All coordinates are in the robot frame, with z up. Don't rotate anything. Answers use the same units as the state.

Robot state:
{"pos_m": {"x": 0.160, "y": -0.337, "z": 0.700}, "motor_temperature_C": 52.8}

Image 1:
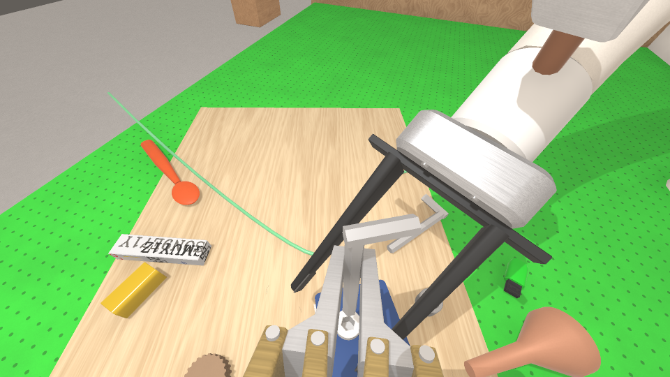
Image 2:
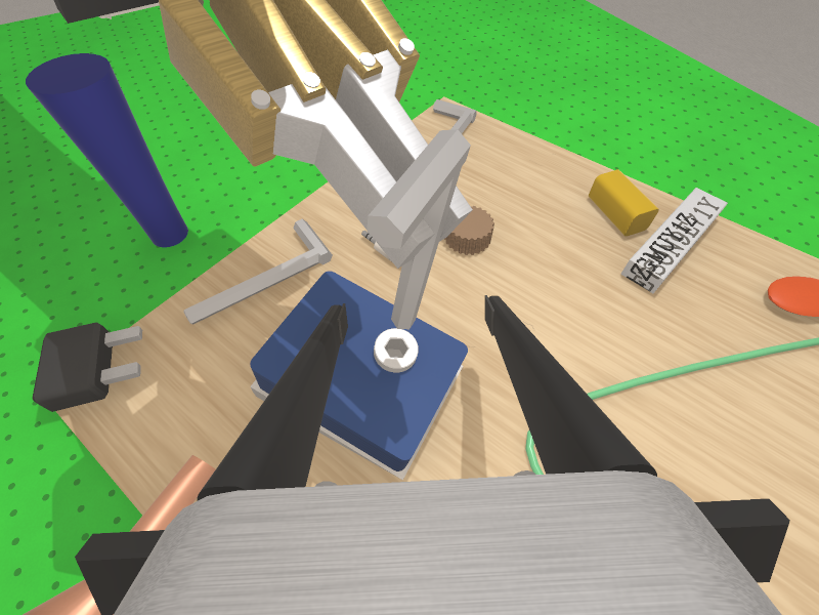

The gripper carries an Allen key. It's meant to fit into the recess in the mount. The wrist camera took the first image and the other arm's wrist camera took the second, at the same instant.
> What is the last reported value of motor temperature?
52.8 C
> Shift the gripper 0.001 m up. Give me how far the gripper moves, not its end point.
{"x": 0.000, "y": 0.000, "z": 0.001}
